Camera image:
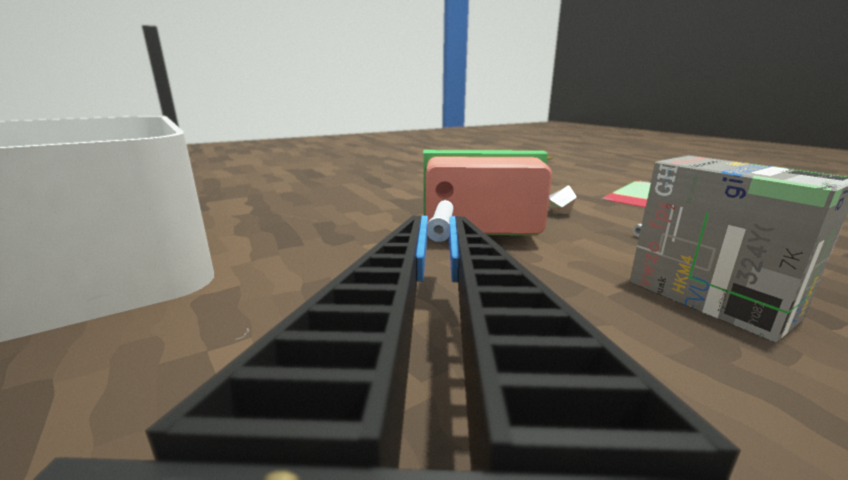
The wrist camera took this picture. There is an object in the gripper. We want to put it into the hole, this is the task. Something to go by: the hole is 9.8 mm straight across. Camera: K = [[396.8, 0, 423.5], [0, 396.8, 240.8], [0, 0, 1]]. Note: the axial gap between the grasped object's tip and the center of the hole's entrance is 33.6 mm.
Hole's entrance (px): (444, 190)
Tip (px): (445, 208)
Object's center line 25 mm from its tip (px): (439, 226)
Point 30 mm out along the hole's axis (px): (445, 206)
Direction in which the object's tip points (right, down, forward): [0.14, -0.36, 0.92]
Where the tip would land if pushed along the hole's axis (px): (444, 190)
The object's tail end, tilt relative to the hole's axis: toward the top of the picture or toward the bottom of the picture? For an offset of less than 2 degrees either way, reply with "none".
none
